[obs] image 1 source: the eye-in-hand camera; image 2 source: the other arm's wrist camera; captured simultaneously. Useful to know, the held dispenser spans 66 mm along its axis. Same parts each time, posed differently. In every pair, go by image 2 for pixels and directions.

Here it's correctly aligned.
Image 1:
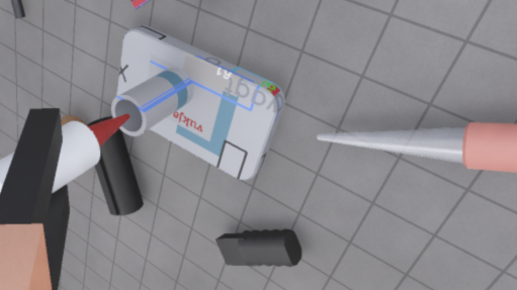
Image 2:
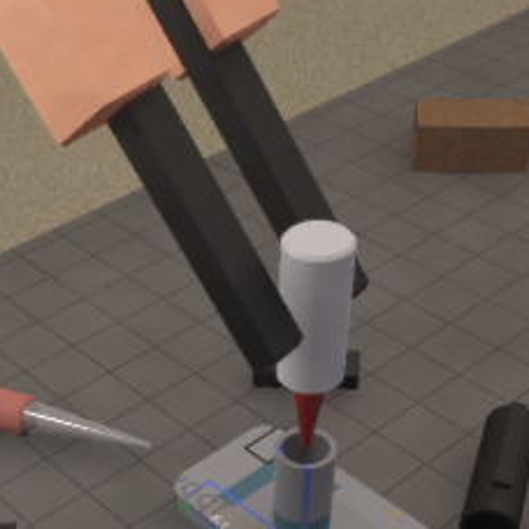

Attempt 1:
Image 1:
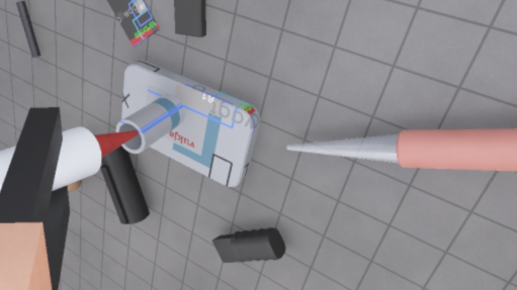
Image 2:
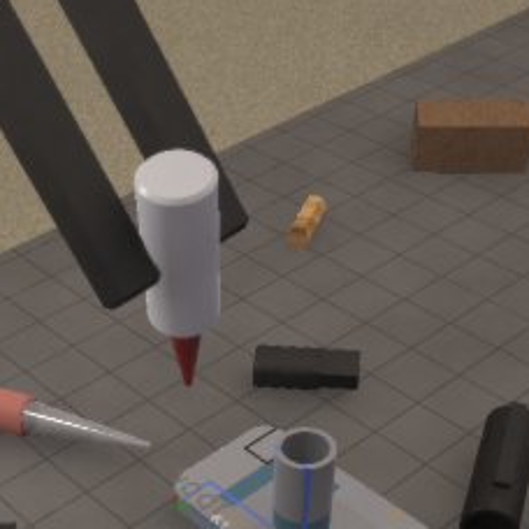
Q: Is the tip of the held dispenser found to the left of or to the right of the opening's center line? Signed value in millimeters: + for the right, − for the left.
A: -32.8
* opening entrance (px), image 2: (305, 447)
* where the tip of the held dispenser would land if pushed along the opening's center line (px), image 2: (191, 452)

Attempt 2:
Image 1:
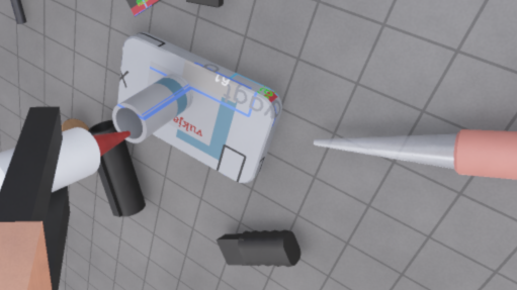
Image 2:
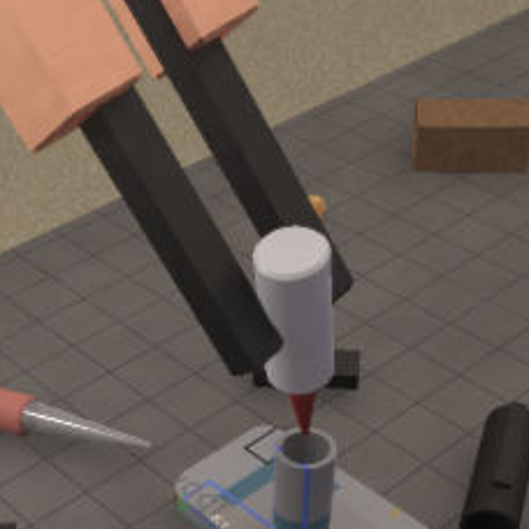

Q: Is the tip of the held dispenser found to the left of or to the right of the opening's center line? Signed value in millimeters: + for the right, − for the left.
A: -0.3
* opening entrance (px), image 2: (305, 447)
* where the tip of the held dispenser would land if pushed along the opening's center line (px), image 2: (305, 440)

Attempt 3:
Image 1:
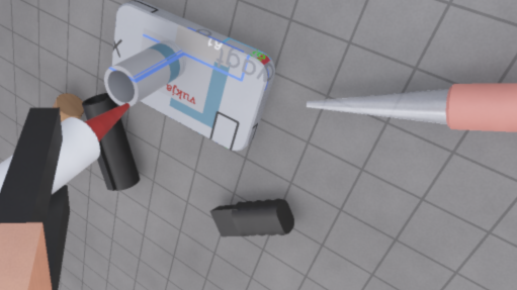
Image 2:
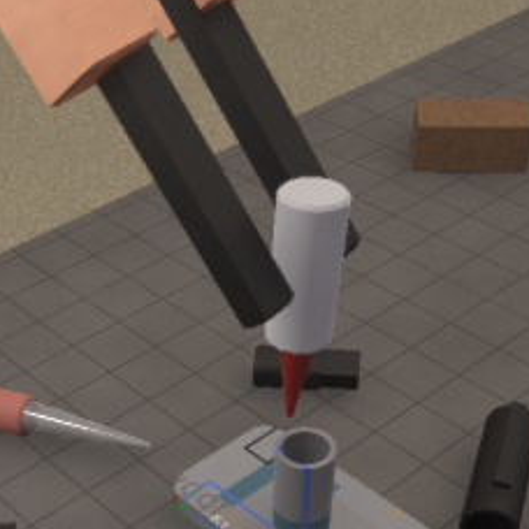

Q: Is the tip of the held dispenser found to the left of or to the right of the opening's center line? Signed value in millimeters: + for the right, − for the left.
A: -5.1
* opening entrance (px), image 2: (305, 447)
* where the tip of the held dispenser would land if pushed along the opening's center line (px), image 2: (289, 430)
